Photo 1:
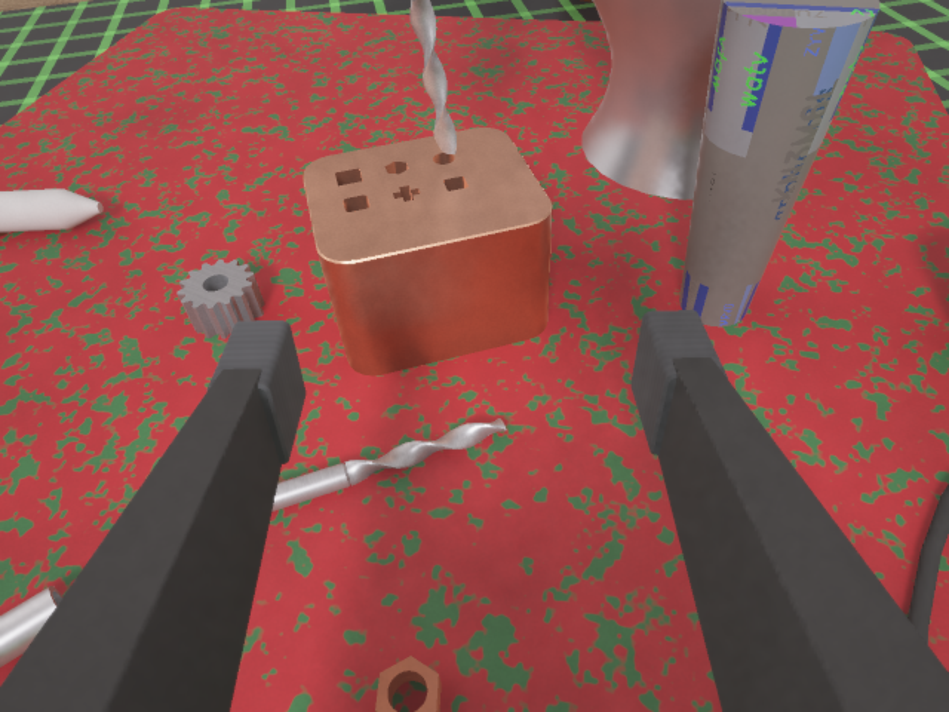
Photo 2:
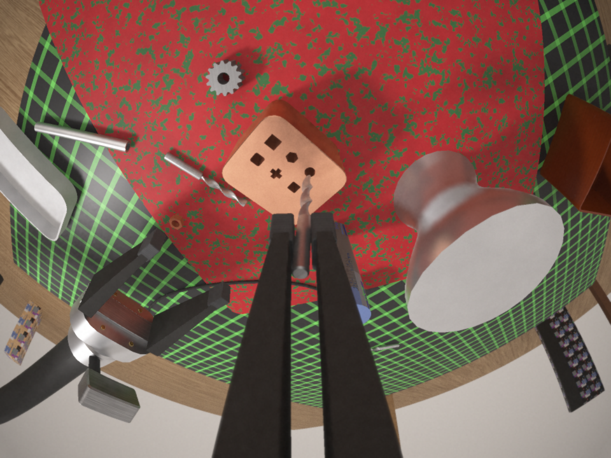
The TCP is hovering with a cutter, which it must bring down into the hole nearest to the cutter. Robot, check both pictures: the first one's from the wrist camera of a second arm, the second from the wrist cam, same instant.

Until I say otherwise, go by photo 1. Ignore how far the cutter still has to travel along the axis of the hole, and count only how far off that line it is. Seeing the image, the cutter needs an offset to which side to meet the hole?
The left
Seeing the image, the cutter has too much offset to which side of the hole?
The right
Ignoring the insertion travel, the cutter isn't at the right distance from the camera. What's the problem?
It's too close to the camera.
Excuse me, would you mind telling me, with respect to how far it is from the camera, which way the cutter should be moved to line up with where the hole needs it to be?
Farther from the camera
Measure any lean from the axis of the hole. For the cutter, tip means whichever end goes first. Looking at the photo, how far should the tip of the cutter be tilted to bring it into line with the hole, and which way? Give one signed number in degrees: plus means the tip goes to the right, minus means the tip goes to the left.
-5°
